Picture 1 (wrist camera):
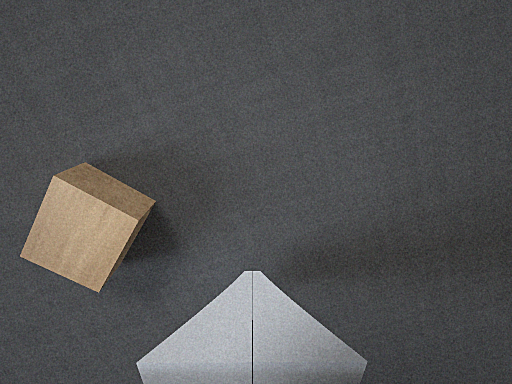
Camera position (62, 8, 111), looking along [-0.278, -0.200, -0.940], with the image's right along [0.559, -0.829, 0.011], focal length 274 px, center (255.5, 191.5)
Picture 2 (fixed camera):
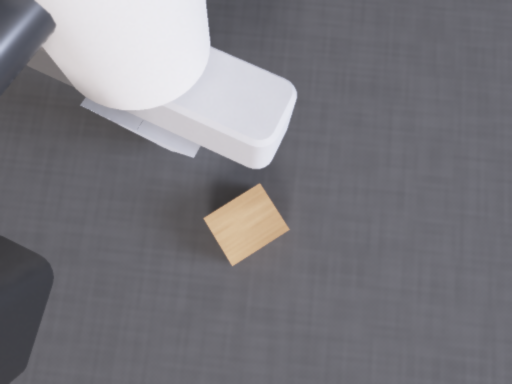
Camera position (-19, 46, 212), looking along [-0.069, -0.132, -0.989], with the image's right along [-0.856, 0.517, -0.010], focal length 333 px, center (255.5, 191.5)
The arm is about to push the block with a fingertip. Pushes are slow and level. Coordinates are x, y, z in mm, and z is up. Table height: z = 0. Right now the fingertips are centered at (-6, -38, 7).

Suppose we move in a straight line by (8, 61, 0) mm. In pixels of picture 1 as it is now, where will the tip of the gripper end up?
(137, 202)

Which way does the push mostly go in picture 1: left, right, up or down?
left

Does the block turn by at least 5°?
Yes.

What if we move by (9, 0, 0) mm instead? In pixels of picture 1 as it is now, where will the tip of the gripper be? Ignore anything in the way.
(264, 269)

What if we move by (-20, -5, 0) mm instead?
(238, 317)

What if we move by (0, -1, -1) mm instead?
(254, 283)

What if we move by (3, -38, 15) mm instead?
(330, 342)
